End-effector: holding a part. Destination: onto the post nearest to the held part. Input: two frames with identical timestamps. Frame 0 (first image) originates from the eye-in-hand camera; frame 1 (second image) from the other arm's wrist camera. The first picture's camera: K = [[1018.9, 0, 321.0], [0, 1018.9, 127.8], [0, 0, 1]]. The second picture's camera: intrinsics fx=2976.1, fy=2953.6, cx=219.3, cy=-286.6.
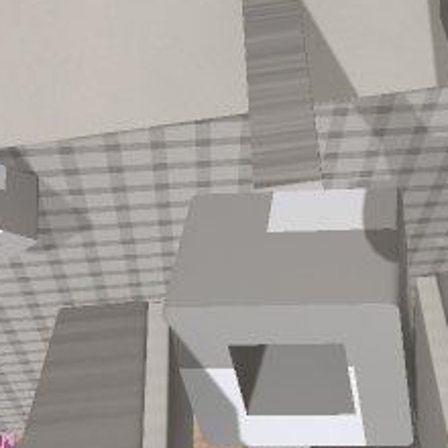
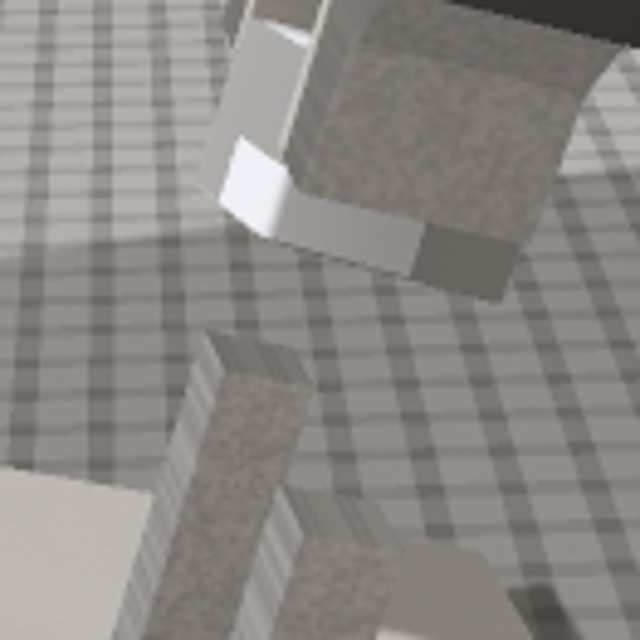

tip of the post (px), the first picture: (292, 207)
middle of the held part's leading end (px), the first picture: (307, 263)
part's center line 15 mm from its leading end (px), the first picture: (295, 366)
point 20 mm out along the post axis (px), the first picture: (304, 333)
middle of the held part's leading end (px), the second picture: (343, 242)
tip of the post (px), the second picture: (258, 358)
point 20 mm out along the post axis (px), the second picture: (320, 159)
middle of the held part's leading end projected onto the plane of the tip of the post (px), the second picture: (303, 372)
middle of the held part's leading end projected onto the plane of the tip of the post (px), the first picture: (299, 184)
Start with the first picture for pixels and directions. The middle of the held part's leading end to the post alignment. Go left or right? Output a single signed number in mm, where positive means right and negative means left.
-1
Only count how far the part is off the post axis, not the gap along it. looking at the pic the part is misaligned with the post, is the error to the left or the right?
to the right
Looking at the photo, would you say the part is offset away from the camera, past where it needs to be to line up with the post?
No
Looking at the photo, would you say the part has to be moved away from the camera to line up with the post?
Yes
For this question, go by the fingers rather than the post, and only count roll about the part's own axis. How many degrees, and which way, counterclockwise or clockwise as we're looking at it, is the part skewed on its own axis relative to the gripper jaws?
5 degrees counterclockwise
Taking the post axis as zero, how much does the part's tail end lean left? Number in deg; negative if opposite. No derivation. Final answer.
10
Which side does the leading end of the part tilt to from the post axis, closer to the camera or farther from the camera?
farther
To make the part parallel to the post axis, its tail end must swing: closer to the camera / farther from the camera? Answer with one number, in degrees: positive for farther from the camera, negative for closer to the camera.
4
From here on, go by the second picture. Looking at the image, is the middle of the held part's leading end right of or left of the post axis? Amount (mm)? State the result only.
right, 4 mm
